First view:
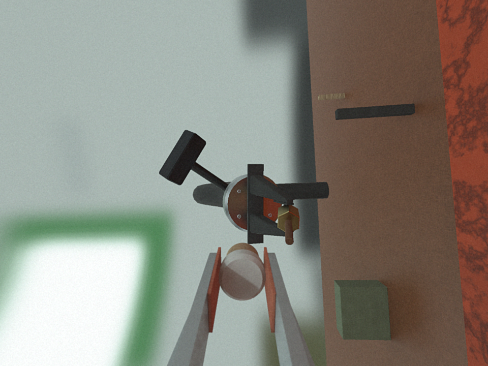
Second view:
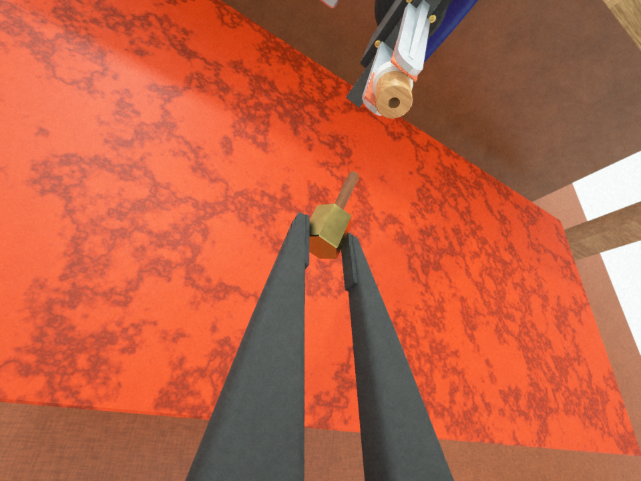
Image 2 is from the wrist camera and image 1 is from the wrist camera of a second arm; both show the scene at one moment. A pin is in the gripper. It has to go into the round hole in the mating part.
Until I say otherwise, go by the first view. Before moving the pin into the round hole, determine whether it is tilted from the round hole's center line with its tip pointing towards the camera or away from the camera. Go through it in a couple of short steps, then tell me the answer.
Tip at (289, 241)
50 mm back along its center line: (287, 213)
If it were straight, that would be at (277, 226)
The difference has a component of 9.1 px towards the camera
At about 1.09 px/mm, that's 9.1 / 1.09 = 8.3 mm
Its tail end leans asin(8.3 / 50) = 10° that way, so its tip points away from the camera
Answer: Away
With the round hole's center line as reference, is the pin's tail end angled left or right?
Right
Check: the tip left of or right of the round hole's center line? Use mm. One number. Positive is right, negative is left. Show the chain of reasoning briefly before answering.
Tip at (289, 241), round hole at (242, 259)
Gap along the axis ≈ 26.8 mm
Pushed straight in, it lands at (299, 255)
Its miss has a component of 55.1 px right
Scale that way ≈ 1.79 px/mm
Offset = 55.1 / 1.79 = 30.8 mm
Answer: 30.8
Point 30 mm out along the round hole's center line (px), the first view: (242, 243)
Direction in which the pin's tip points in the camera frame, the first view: [-0.17, 0.25, -0.95]
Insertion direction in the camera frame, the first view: [0.00, 0.01, -1.00]
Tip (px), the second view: (354, 175)
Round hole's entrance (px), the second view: (394, 102)
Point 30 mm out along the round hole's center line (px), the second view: (397, 139)
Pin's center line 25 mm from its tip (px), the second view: (338, 208)
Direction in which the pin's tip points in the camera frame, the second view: [0.37, -0.77, 0.52]
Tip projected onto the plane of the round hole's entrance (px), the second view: (355, 143)
